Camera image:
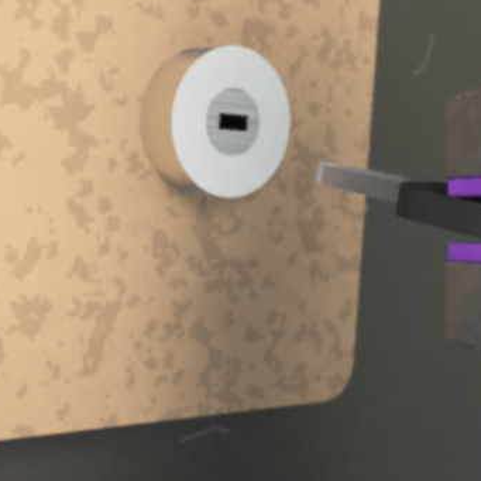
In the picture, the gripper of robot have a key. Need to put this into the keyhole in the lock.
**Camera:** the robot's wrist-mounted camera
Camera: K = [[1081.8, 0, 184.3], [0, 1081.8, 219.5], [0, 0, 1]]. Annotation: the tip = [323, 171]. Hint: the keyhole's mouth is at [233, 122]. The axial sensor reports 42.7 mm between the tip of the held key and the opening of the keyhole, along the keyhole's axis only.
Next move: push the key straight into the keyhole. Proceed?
Not yet. Tilt the key's tail end 6° up in the image, pivoting on its tip. Move the key 7 mm up in the image and 19 mm farther from the camera. Then slide it straight in.
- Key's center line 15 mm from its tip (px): [407, 191]
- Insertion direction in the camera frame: [-0.59, -0.09, 0.80]
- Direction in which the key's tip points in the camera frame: [-0.59, -0.20, 0.78]
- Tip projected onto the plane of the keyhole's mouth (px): [142, 158]
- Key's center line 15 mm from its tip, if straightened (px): [408, 177]
